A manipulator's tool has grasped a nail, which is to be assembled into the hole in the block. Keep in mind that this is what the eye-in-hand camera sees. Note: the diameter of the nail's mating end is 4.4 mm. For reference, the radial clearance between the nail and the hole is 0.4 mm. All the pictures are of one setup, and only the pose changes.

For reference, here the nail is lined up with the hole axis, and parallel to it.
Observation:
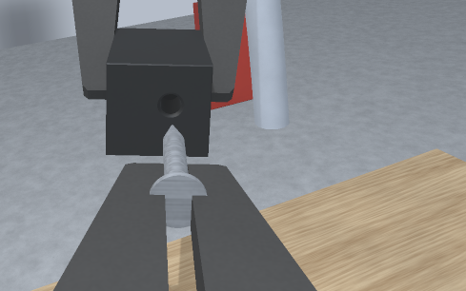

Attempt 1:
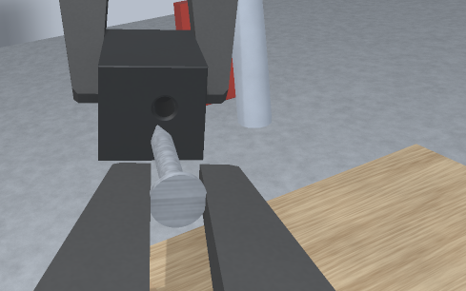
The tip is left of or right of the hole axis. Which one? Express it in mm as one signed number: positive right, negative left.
-2.1
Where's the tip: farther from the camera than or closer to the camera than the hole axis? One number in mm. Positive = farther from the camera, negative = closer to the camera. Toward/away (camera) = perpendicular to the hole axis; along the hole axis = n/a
0.4
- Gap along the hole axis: 8.1 mm

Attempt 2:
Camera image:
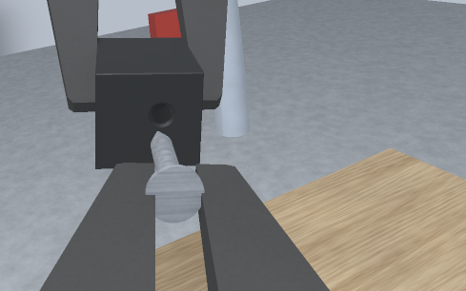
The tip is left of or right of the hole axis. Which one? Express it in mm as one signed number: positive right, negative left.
-1.8
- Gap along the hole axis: 8.5 mm

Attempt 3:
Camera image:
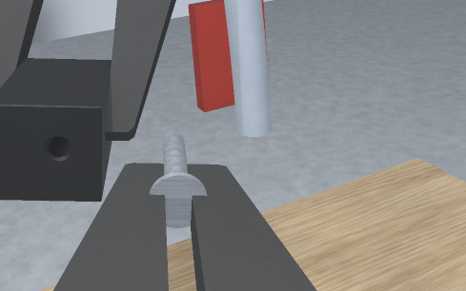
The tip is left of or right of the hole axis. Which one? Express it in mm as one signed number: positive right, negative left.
23.9
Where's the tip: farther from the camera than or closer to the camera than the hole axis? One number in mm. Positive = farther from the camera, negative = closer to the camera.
-10.9
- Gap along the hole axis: 2.8 mm

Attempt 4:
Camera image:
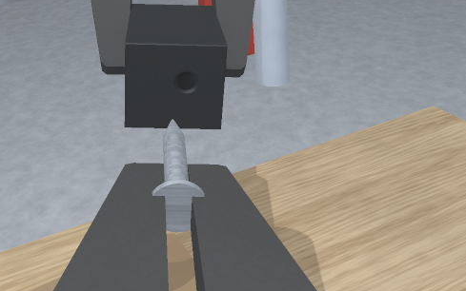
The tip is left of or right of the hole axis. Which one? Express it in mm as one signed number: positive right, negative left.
-4.0
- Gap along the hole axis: 18.1 mm

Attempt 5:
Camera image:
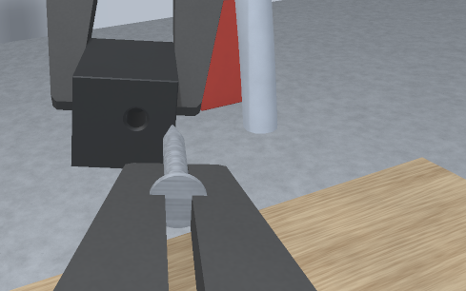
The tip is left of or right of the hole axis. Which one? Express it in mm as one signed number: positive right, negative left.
8.3
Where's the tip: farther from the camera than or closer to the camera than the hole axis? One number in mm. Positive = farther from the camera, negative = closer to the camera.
-3.9
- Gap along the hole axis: 11.4 mm
